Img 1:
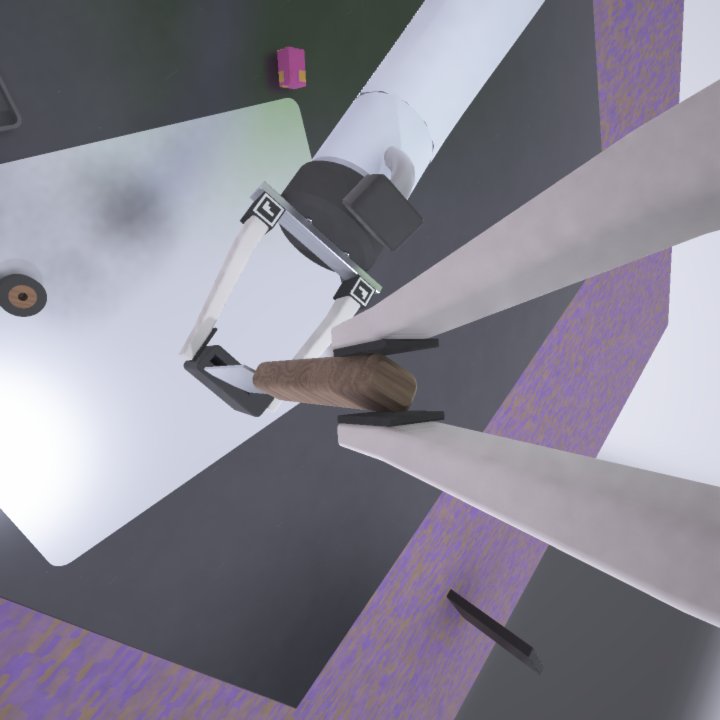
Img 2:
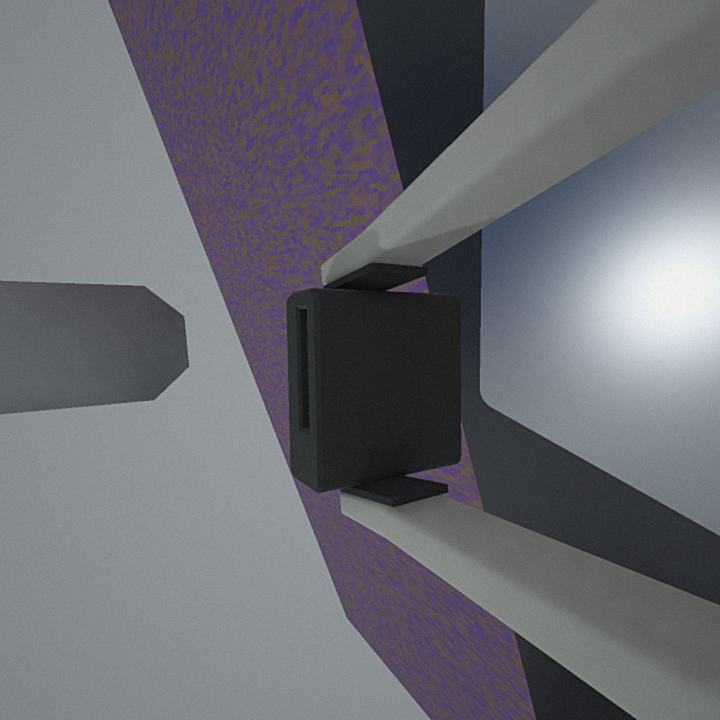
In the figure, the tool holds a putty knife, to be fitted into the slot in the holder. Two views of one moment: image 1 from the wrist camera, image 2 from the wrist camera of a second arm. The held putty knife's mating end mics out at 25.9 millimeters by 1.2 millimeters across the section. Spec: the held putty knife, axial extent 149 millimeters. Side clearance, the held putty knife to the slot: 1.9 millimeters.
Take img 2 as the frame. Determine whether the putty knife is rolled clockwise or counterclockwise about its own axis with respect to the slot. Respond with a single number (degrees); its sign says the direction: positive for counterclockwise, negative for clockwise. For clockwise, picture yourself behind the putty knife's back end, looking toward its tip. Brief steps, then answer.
Across its tip, its midline runs from [184, 316] to [189, 366]
Matched to the slot, that would run from [185, 315] to [187, 367]
So it's rolled about 13° counterclockwise
So: +13
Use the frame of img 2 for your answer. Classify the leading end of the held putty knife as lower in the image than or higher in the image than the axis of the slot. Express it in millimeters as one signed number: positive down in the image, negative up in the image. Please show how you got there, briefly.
Tip at [186, 341], slot at [302, 369]
Gap along the axis ≈ 24.9 mm
Pushed straight in, it lands at [287, 339]
Its miss has a component of 30.7 px up in the image
Scale that way ≈ 3.99 px/mm
Offset = 30.7 / 3.99 = 7.7 mm
So: -7.7
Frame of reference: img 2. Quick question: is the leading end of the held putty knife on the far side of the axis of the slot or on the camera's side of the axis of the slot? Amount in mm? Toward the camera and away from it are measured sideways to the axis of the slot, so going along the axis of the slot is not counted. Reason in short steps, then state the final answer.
Img 2: tip at [186, 341], slot at [302, 369]
Img 1: tip at [223, 380], slot at [232, 374]
Let g be the gap along the axis, d the offset away from img 2's camera, and s the offset downward in img 2
s ≈ -7.7 mm
In img 2 it looks 26.2 mm out along the axis: 0.92 g + 0.4 d + 0.02 s = 26.2
In img 1 it looks 3.2 mm across the axis (down is positive): 0.84 d + 0.54 s = 3.2
Solving: g = 24.8 mm, d = 8.8 mm
So: far side, 8.8 mm
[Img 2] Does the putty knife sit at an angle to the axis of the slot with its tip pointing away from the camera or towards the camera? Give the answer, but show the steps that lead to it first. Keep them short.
If it were straight, the putty knife would be seen about 80° from end-on
It's seen about 78° from end-on
Its back end leans 80 - 78 = 2° towards the camera, so its tip points away from the camera
So: away
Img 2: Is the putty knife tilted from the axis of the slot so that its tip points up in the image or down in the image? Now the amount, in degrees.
up, 1°
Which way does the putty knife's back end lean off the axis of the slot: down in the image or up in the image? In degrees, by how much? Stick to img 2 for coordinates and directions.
down, 1°
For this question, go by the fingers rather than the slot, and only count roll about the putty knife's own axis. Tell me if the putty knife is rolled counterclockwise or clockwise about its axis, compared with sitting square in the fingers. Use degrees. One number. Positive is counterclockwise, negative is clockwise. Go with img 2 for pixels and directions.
-30
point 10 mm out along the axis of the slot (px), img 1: [237, 375]
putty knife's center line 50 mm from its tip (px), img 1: [256, 380]
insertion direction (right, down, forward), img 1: [-0.51, 0.00, 0.86]
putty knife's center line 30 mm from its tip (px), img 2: [26, 345]
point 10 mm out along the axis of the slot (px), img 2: [262, 371]
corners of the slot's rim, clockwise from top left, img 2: [297, 308], [305, 307], [308, 432], [300, 428]
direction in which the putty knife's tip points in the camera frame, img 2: [0.84, -0.05, 0.55]
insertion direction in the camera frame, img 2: [0.86, -0.04, 0.51]
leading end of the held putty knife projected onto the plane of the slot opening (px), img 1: [212, 378]
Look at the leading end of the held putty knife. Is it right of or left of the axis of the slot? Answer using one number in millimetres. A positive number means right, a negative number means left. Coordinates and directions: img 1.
-11.5
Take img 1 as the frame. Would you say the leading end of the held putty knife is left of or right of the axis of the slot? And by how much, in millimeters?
left, 11.5 mm
